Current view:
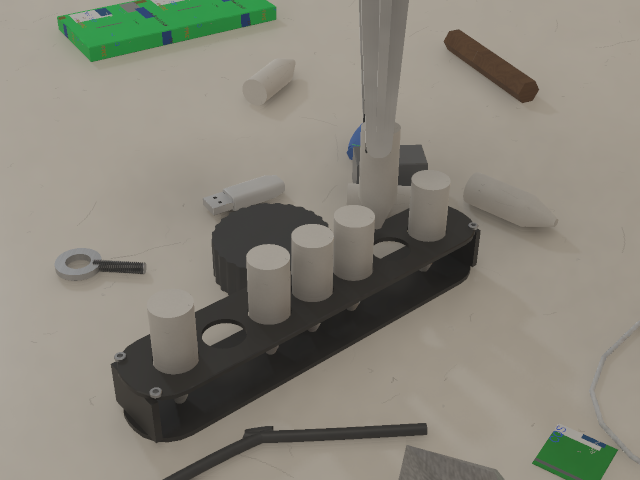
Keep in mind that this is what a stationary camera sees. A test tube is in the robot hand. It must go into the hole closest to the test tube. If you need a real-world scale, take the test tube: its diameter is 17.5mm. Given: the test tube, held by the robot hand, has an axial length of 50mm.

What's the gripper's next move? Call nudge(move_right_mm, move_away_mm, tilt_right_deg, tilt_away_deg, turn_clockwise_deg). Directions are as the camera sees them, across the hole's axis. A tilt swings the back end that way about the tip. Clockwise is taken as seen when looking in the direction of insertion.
nudge(7.0, -12.8, 0, -5, 0)
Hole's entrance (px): [390, 248]
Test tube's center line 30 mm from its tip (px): [379, 168]
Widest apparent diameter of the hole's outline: 40 px
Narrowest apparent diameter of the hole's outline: 23 px
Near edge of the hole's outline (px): [390, 260]
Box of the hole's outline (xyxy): [370, 237, 410, 260]
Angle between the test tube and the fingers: 2.2°
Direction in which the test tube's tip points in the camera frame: [-0.01, 0.87, 0.49]
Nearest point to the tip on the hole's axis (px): [391, 243]
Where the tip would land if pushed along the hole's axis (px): [376, 231]
